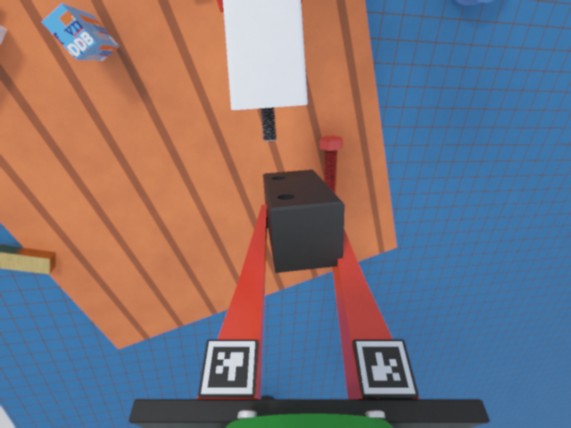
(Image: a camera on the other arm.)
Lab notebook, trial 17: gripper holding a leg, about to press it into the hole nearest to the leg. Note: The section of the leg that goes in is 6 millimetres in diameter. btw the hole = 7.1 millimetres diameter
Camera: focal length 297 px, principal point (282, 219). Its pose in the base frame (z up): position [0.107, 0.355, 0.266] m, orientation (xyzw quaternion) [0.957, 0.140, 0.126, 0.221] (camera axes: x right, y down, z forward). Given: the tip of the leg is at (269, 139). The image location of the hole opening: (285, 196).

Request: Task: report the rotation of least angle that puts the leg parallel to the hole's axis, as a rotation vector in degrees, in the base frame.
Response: [-3, -1, -1]
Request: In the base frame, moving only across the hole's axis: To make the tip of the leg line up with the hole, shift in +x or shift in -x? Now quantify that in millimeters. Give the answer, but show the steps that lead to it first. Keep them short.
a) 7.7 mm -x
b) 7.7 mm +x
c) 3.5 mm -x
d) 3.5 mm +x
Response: Move right ≈ 5.1 mm, along [0.92, 0.37, 0.15]
Move away from the camera ≈ -7.0 mm, along [0.17, -0.03, -0.99]
x: 5.1 × 0.92 + -7.0 × 0.17 = 3.5 mm
=> d
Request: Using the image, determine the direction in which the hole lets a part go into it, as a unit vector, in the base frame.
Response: [0.36, -0.93, 0.09]
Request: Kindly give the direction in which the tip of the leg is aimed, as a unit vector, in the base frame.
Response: [0.38, -0.93, 0.02]
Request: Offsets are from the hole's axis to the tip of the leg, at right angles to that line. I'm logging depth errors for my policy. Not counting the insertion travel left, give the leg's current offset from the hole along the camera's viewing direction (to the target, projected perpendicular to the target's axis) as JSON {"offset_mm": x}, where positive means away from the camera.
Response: {"offset_mm": 7.0}
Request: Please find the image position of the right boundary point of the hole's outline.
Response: (294, 196)
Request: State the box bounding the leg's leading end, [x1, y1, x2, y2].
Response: [262, 138, 277, 141]
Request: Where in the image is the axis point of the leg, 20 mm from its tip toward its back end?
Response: (266, 85)
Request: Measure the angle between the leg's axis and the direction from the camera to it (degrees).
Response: 78
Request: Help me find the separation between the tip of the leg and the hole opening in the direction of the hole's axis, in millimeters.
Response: 22.3
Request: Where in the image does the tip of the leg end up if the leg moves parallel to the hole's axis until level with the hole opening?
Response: (273, 192)
